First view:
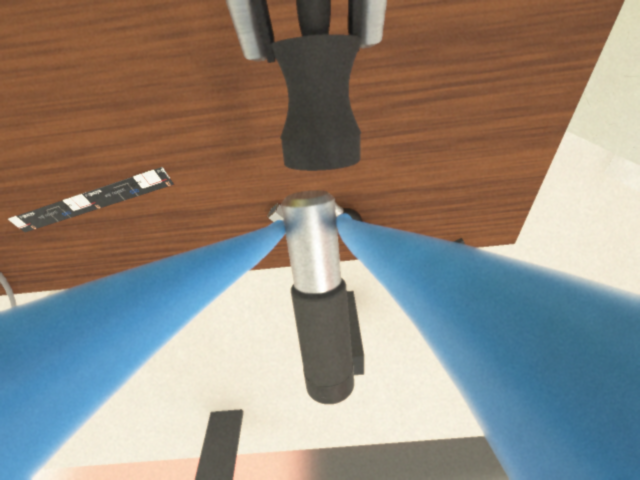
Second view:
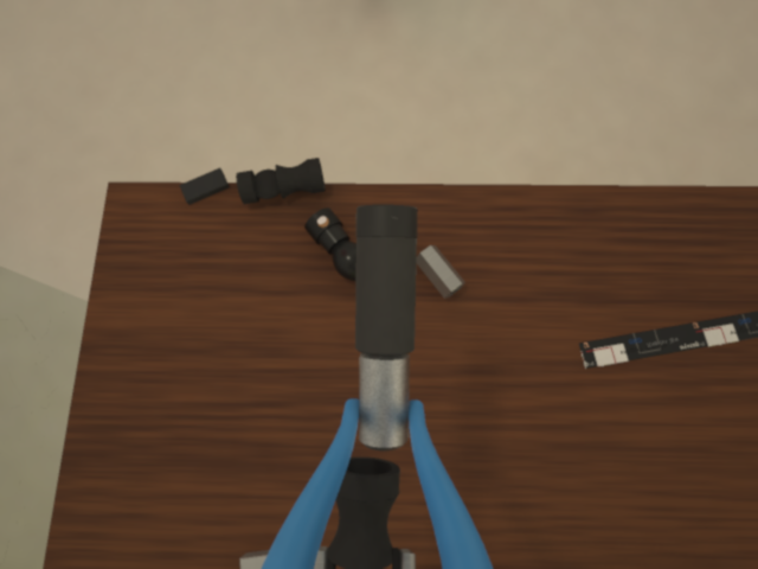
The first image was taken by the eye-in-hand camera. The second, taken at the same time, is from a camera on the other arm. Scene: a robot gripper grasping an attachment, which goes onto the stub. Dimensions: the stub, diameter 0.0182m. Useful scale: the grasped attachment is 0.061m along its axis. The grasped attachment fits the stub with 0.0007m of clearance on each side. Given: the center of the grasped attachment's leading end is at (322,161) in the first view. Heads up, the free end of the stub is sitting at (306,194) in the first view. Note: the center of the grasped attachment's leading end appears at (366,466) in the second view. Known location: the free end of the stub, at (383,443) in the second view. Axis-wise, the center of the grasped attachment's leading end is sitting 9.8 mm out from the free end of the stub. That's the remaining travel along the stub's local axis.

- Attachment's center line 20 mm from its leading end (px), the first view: (318,93)
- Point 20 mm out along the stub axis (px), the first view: (299,130)
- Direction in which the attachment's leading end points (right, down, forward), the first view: [0.06, 0.88, 0.48]
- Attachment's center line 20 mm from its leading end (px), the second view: (363,520)
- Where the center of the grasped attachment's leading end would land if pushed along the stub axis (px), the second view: (367,440)
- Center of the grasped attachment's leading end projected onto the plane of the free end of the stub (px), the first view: (325,191)

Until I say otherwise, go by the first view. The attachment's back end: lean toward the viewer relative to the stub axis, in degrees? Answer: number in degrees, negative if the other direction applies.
7

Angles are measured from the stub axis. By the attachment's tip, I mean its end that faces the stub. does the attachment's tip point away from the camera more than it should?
yes

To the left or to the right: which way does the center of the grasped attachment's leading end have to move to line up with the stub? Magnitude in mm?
6 mm left

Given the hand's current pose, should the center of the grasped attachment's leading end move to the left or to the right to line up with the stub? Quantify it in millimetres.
6 mm left

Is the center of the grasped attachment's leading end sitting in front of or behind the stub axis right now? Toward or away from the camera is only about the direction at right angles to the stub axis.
Behind

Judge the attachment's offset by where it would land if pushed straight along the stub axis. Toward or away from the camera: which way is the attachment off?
Away from the camera

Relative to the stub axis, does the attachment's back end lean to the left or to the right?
Right
